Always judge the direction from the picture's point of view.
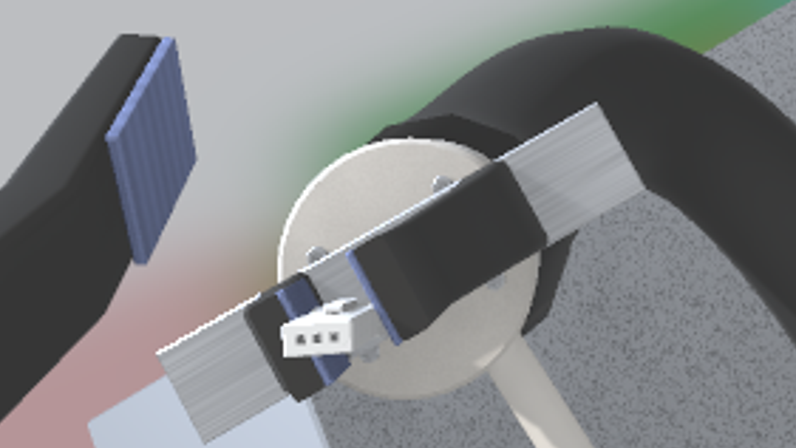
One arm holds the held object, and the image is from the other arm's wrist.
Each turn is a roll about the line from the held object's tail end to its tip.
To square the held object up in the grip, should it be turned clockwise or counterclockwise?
Counterclockwise

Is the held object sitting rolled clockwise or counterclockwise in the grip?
Clockwise
